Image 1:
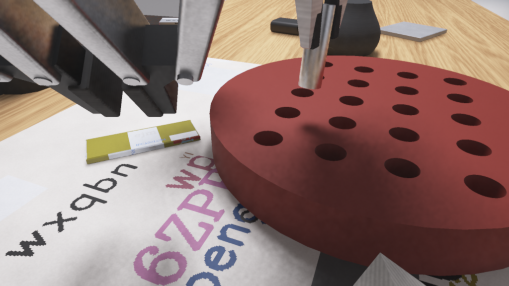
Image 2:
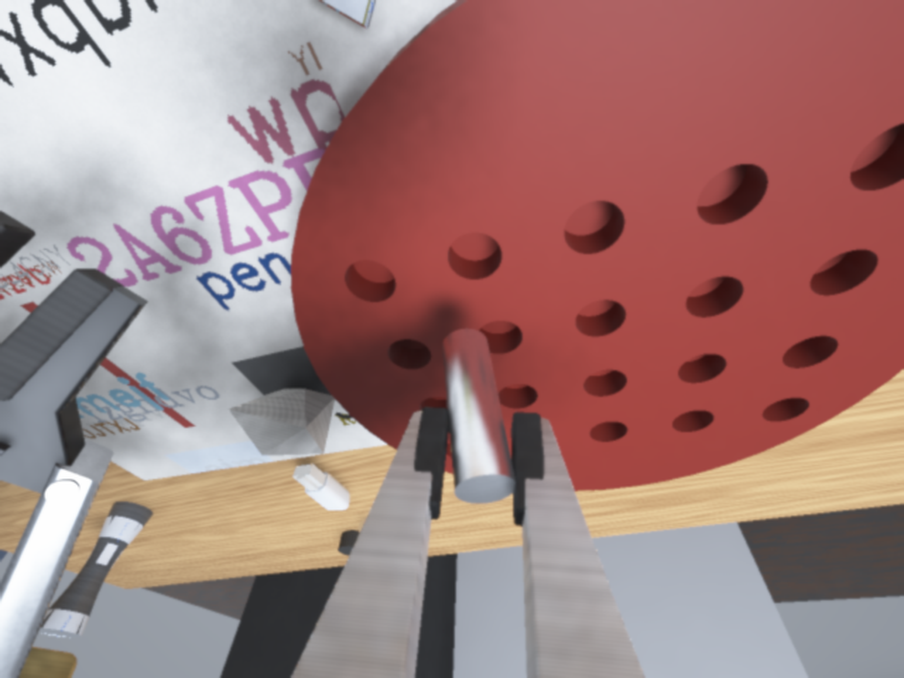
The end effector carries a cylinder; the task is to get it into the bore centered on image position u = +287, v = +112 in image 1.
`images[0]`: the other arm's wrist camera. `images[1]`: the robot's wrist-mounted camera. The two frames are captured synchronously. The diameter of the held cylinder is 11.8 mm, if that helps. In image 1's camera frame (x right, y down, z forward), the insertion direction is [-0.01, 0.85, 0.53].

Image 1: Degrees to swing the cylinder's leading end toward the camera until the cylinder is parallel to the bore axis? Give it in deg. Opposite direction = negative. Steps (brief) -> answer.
If it were straight, the cylinder would be seen about 68° from end-on
It's seen about 74° from end-on
Its back end leans 74 - 68 = 6° away from the camera, so its leading end points toward the camera
=> -6
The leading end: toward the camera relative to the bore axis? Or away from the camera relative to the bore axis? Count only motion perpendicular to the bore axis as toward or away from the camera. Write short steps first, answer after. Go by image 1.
Image 1: leading end at [309, 85], bore at [287, 112]
Image 2: leading end at [464, 345], bore at [474, 257]
Let g be the gap along the axis, d the offset away from image 1's camera, and s the offset to the right in image 1
s ≈ 10.6 mm
In image 1 it looks 14.2 mm out along the axis: 0.9 g + 0.45 d - 0.01 s = 14.2
In image 2 it looks -2.4 mm across the axis (right is positive): 0.87 d + 0.49 s = -2.4
Solving: g = 20.3 mm, d = -8.7 mm
=> Toward
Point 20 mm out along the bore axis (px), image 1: [289, 79]
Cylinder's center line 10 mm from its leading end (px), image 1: [312, 66]
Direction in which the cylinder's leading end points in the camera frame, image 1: [-0.08, 0.89, 0.45]
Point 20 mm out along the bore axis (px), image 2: [474, 303]
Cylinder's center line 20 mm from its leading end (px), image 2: [473, 408]
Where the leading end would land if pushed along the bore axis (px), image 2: [466, 297]
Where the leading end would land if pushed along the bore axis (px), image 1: [306, 120]
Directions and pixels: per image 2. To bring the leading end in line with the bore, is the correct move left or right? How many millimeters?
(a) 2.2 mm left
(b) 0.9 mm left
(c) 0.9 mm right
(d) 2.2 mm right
d
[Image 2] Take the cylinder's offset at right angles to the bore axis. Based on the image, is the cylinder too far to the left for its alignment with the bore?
Yes
